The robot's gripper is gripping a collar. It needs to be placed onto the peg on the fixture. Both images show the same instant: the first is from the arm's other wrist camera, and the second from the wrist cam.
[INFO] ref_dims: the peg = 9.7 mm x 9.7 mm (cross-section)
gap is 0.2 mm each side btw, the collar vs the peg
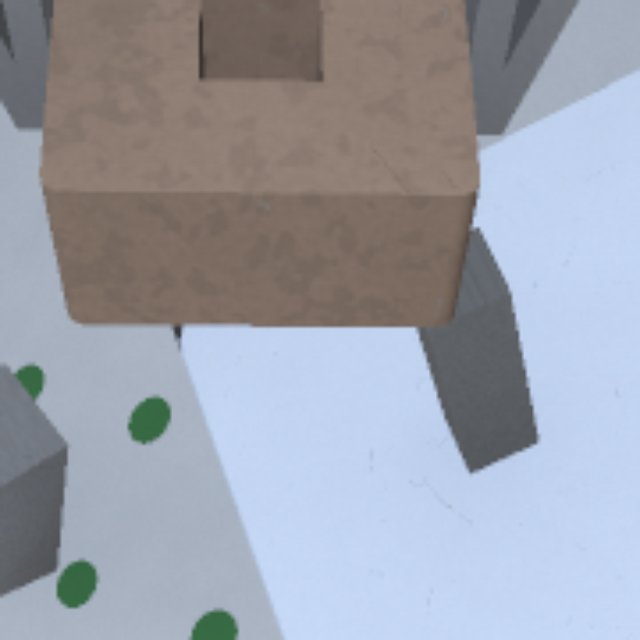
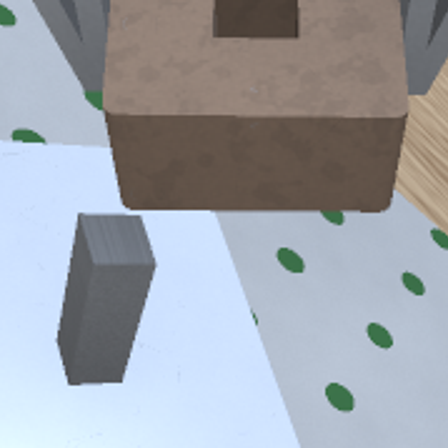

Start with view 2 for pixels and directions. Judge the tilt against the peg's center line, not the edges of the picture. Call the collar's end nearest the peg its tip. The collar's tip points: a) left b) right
b

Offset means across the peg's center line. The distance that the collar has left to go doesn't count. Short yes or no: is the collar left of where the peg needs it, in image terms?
No

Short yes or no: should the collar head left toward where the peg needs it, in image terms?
Yes

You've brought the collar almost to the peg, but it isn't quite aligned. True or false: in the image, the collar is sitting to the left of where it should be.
False

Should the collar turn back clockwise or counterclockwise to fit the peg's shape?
counterclockwise

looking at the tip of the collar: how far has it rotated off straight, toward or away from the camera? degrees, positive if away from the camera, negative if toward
+8°

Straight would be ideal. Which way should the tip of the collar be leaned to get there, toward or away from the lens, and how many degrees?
Toward the lens, 8°

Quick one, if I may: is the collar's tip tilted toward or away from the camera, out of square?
Away

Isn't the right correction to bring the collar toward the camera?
Yes

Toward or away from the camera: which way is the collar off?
Away from the camera

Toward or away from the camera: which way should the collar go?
Toward the camera
